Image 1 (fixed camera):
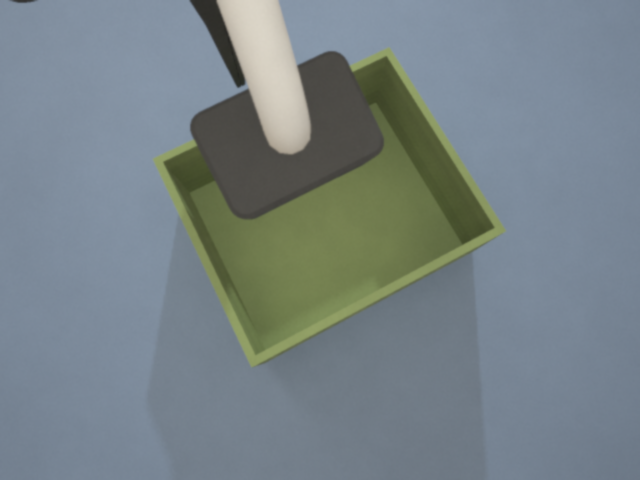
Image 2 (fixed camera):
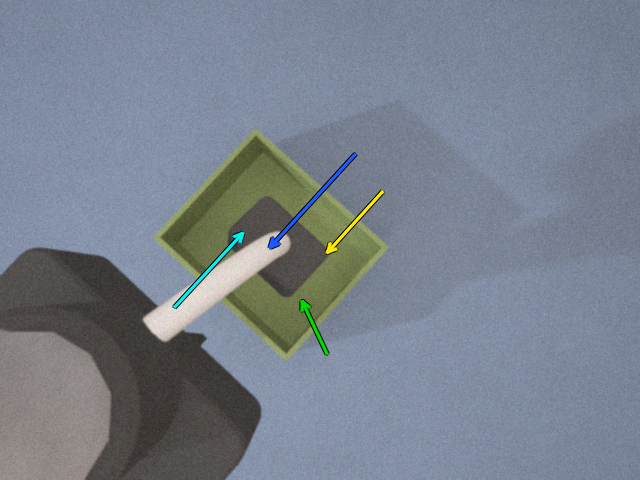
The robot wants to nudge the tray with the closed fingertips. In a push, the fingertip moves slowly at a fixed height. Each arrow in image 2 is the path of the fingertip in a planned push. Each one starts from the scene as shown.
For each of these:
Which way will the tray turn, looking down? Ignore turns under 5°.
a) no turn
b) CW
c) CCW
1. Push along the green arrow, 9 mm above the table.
a
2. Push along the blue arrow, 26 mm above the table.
a
